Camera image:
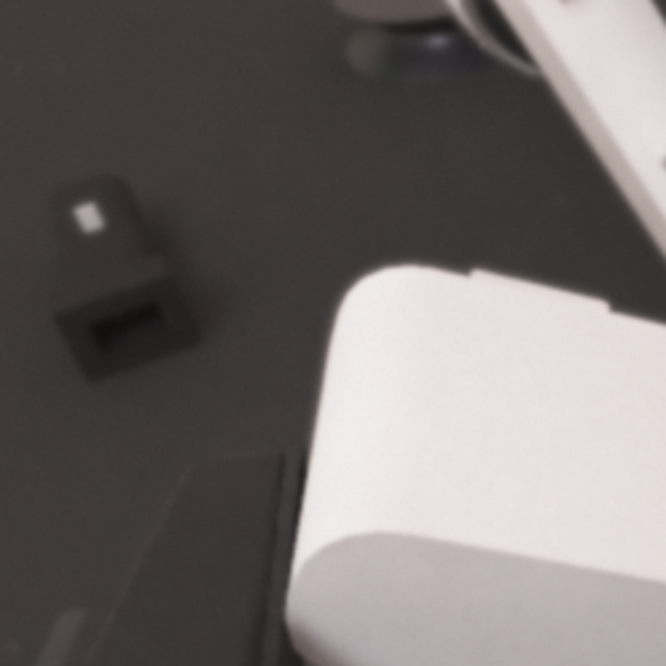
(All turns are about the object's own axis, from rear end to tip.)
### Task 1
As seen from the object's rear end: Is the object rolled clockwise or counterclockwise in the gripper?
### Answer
clockwise
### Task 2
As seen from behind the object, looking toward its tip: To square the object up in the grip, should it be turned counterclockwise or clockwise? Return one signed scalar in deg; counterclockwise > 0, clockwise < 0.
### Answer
19
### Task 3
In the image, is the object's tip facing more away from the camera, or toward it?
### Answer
away
